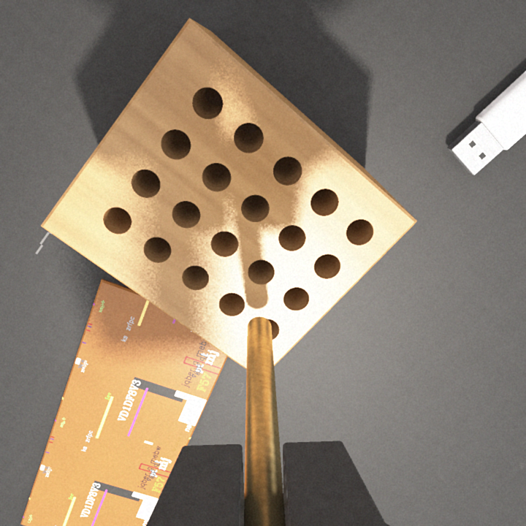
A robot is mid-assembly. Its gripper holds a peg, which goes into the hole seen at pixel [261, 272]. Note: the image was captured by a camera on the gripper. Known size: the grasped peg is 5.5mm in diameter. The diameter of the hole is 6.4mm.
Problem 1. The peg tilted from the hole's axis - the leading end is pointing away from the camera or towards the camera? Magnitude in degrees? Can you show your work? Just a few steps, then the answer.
If it were straight, the peg would be seen about 29° from end-on
It's seen about 29° from end-on
Its tail end leans 29 - 29 = 0°
So: 0 deg
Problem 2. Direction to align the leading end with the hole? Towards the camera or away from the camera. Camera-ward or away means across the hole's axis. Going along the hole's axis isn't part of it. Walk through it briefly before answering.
Leading end at (259, 325), hole at (261, 272)
Gap along the axis ≈ 6.9 mm
Pushed straight in, it lands at (258, 312)
Its miss has a component of 39.7 px away from the camera
Scale that way ≈ 3.78 px/mm
Offset = 39.7 / 3.78 = 10.5 mm
So: towards
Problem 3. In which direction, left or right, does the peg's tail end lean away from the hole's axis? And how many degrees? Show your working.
Leading end at (259, 325)
50 mm back along its center line: (264, 499)
If it were straight, that would be at (264, 499)
The difference has a component of 0.0 px left
At about 7.13 px/mm, that's 0.0 / 7.13 = 0.0 mm
Its tail end leans asin(0.0 / 50) = 0° that way
So: 0 deg
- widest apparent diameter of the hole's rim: 27 px
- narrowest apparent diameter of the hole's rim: 25 px
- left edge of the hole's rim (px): (247, 272)
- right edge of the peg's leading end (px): (268, 325)
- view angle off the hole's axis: 23 deg
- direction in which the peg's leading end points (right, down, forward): [-0.02, -0.37, 0.93]
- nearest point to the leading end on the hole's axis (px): (261, 284)
